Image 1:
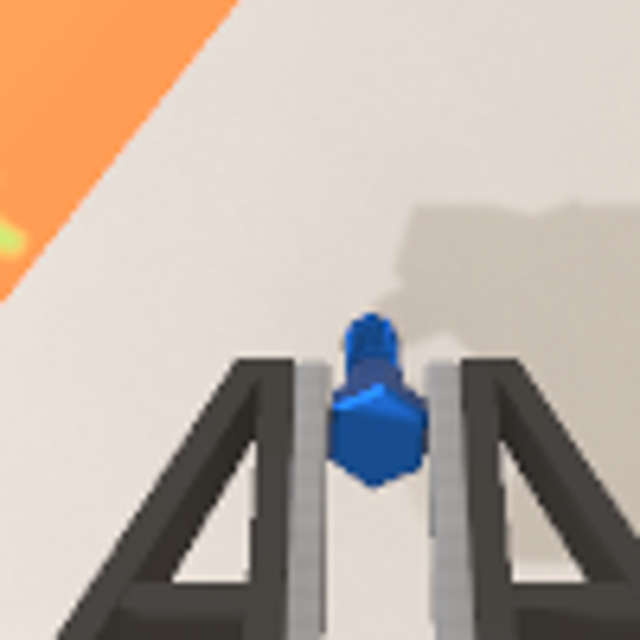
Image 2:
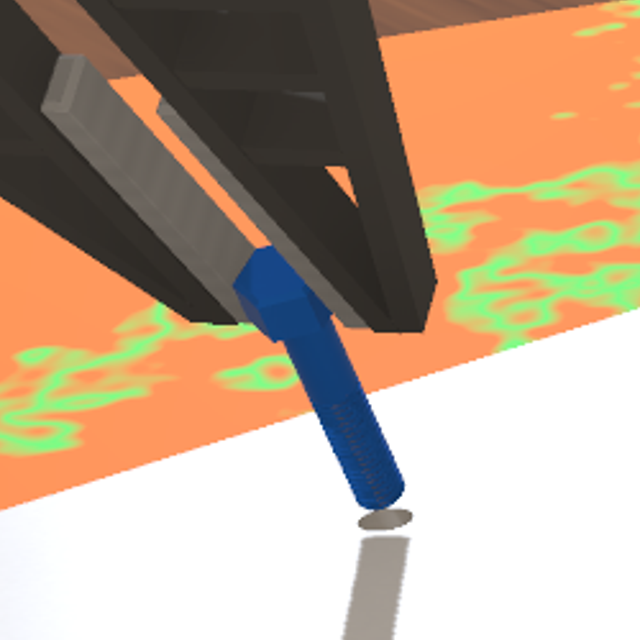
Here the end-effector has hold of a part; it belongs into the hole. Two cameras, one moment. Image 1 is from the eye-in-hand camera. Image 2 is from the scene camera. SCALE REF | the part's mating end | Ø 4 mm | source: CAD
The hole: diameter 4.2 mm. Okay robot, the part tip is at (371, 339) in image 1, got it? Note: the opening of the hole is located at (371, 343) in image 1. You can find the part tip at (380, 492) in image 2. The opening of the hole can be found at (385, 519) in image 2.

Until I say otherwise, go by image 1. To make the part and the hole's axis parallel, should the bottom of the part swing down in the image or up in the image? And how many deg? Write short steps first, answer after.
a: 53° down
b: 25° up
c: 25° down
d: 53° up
Bottom at (371, 339)
20 mm back along its center line: (376, 420)
If it were straight, that would be at (372, 291)
The difference has a component of 124.9 px down in the image
At about 15.03 px/mm, that's 124.9 / 15.03 = 8.3 mm
Its top leans asin(8.3 / 20) = 25° that way, so its bottom points up in the image
So: c
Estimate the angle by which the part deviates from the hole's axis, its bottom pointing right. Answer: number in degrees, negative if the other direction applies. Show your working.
Bottom at (371, 339)
20 mm back along its center line: (376, 420)
If it were straight, that would be at (372, 291)
The difference has a component of 4.2 px right
At about 15.11 px/mm, that's 4.2 / 15.11 = 0.3 mm
Its top leans asin(0.3 / 20) = 1° that way, so its bottom points left
So: -1
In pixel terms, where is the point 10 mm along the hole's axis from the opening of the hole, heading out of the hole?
(371, 321)
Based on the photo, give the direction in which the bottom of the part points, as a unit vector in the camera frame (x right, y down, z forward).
[-0.01, -0.16, 0.99]
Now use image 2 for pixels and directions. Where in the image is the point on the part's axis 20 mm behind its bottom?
(297, 308)
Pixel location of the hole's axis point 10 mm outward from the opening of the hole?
(366, 397)
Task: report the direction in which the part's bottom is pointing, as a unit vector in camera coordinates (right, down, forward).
[0.18, 0.69, 0.70]
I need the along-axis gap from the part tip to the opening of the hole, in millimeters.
2.3 mm
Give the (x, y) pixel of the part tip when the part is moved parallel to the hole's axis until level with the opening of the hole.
(385, 519)
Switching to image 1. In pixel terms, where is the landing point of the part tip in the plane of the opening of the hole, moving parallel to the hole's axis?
(371, 344)
